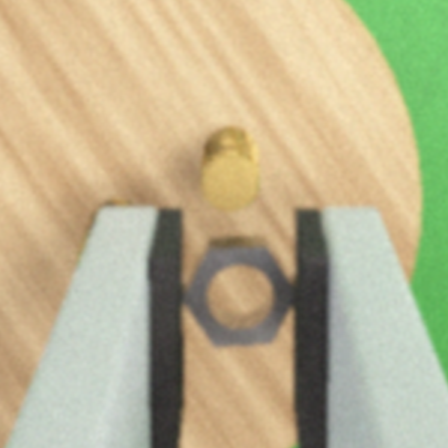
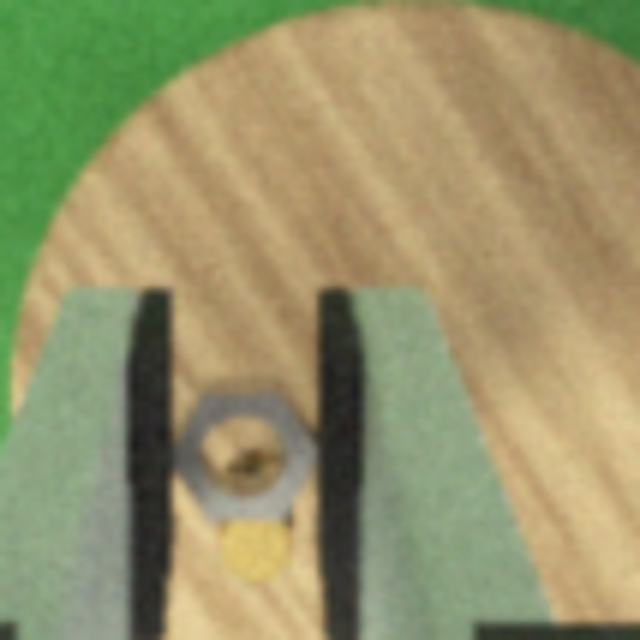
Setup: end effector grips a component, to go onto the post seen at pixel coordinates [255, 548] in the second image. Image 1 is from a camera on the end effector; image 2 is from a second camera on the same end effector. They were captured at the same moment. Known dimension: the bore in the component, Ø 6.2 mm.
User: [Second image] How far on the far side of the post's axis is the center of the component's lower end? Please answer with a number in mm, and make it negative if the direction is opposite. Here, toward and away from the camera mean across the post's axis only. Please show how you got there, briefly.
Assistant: Leading end at (244, 437), post at (255, 548)
Gap along the axis ≈ 2.2 mm
Pushed straight on, it lands at (244, 429)
Its miss has a component of 118.5 px closer to the camera
Scale that way ≈ 12.48 px/mm
Offset = 118.5 / 12.48 = 9.5 mm
Answer: -9.5
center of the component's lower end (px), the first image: (239, 283)
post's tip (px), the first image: (230, 183)
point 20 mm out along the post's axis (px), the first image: (230, 230)
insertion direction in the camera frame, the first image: [-0.01, -0.20, 0.98]
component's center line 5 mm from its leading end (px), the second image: (243, 457)
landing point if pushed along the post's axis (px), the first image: (239, 277)
